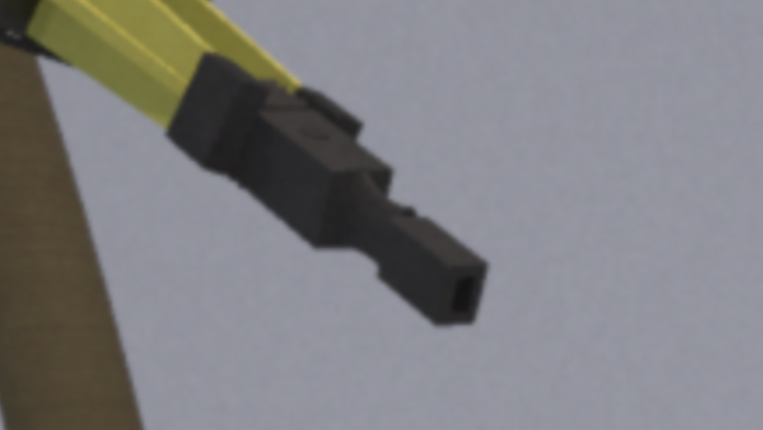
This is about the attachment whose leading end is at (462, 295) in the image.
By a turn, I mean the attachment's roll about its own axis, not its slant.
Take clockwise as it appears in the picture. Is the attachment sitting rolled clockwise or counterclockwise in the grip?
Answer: Counterclockwise
